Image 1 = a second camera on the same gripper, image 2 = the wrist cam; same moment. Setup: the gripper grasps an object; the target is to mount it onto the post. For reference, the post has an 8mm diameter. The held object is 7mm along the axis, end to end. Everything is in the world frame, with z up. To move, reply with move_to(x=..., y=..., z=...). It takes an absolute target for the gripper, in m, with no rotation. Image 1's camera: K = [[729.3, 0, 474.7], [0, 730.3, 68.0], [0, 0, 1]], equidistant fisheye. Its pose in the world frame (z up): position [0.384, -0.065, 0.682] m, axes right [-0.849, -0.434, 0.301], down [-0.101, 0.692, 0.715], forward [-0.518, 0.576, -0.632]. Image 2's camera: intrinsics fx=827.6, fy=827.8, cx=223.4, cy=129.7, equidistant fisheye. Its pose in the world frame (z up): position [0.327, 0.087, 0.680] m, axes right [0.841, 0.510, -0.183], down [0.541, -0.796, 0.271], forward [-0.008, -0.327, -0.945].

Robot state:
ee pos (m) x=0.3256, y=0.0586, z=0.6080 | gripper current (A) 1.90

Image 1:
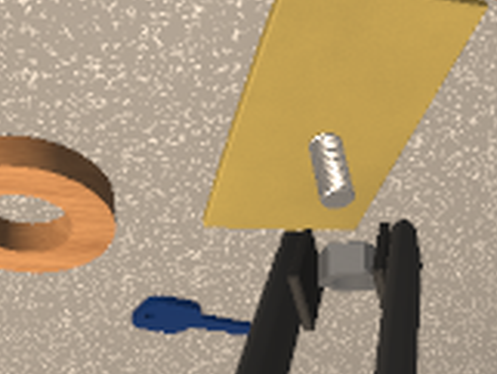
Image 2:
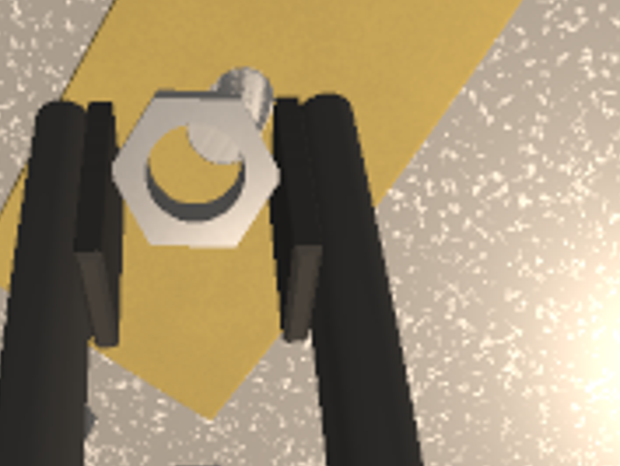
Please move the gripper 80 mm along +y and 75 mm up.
move_to(x=0.3256, y=0.1386, z=0.6830)
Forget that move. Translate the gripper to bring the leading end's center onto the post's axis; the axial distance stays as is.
move_to(x=0.3261, y=0.0578, z=0.6080)
